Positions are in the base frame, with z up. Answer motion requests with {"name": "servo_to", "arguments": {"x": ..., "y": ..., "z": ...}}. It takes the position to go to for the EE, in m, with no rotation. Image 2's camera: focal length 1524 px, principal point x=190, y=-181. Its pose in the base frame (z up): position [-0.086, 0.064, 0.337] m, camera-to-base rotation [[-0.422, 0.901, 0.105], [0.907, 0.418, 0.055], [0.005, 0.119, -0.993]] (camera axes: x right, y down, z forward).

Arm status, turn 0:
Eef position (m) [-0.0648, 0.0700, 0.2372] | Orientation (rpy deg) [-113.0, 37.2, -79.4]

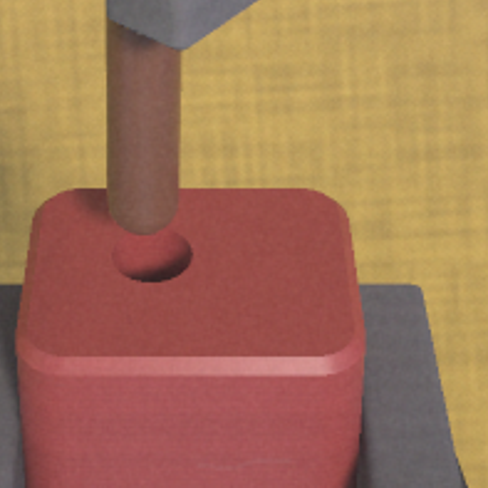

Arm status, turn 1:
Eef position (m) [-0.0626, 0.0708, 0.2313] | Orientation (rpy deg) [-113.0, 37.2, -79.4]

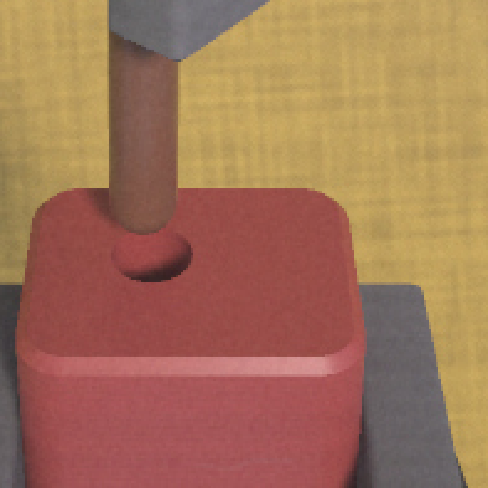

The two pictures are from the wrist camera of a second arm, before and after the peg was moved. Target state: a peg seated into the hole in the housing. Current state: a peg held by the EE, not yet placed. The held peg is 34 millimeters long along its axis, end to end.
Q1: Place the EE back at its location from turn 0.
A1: {"name": "servo_to", "arguments": {"x": -0.0648, "y": 0.0700, "z": 0.2372}}
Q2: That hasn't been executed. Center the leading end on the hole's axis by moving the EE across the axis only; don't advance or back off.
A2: {"name": "servo_to", "arguments": {"x": -0.0626, "y": 0.0716, "z": 0.2322}}
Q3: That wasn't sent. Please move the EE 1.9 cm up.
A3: {"name": "servo_to", "arguments": {"x": -0.0626, "y": 0.0708, "z": 0.2503}}
